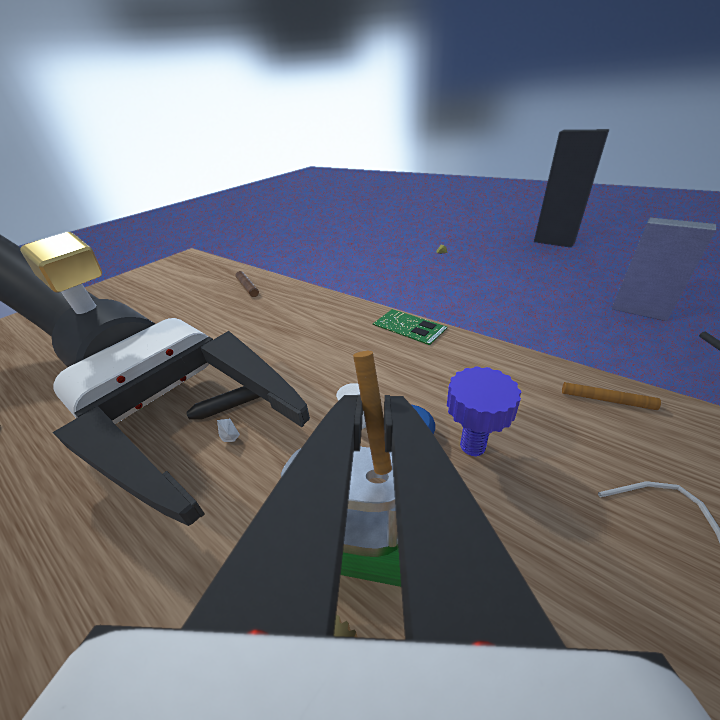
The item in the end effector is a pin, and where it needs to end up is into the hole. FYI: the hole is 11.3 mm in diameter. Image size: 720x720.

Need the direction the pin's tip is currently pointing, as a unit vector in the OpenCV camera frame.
[0.17, 0.94, 0.29]

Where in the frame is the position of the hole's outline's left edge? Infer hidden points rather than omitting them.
[365, 475]

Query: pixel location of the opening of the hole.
[377, 476]

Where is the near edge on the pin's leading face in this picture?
[383, 474]

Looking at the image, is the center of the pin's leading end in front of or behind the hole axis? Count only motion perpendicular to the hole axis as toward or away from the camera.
in front

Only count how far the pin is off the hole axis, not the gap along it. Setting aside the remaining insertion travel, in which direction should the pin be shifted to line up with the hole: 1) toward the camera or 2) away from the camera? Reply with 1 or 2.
2

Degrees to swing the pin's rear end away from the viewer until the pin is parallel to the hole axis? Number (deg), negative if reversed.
0

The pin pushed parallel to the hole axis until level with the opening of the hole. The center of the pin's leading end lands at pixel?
[382, 481]

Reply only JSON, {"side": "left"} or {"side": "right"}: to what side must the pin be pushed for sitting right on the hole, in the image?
{"side": "left"}

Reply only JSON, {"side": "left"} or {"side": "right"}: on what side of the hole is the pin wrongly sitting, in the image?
{"side": "right"}

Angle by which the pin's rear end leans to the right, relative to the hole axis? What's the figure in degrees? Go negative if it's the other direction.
-10

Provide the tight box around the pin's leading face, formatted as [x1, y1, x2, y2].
[374, 463, 392, 474]

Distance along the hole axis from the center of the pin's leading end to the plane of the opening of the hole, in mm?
7.1 mm
